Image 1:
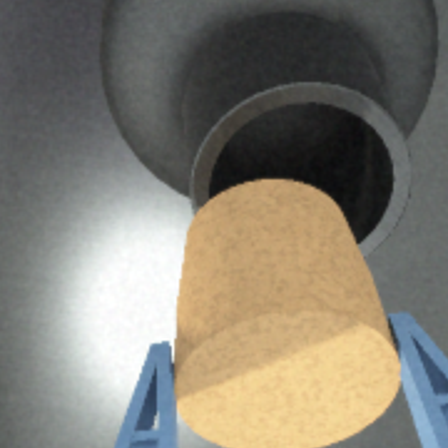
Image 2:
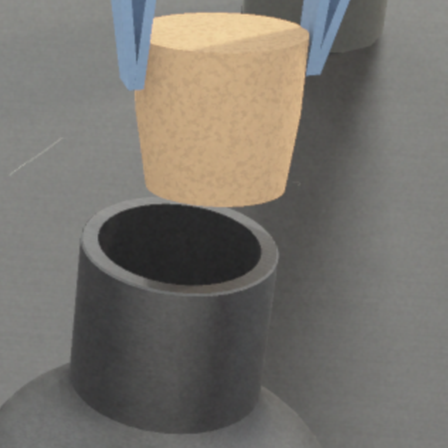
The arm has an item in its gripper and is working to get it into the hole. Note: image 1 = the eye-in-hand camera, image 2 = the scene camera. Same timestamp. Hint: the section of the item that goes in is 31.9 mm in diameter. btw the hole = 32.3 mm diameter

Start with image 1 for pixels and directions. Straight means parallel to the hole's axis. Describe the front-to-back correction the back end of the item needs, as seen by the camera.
Leaning toward the camera
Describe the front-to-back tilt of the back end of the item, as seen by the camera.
Leaning away from the camera
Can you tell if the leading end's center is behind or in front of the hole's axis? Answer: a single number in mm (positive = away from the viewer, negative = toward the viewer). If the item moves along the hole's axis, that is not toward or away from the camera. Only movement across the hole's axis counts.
2.1
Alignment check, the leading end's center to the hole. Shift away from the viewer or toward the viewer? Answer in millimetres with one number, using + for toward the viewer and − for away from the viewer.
2.1
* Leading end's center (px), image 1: (266, 241)
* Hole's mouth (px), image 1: (301, 189)
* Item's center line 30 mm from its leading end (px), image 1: (286, 381)
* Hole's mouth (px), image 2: (179, 243)
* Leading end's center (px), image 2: (214, 185)
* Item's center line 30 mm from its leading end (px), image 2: (220, 39)
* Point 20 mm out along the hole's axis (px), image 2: (188, 154)
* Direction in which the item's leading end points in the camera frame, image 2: [0.02, 0.96, 0.28]
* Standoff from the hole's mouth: 10.7 mm
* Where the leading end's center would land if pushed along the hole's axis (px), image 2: (209, 232)
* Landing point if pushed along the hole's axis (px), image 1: (260, 209)
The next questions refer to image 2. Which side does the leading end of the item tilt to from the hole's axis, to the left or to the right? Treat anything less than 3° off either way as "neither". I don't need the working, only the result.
Right
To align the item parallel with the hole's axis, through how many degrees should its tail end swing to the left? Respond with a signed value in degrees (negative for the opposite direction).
-4.1
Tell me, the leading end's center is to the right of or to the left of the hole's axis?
Right
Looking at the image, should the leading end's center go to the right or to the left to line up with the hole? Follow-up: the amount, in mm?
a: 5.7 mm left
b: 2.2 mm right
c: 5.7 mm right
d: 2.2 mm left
a
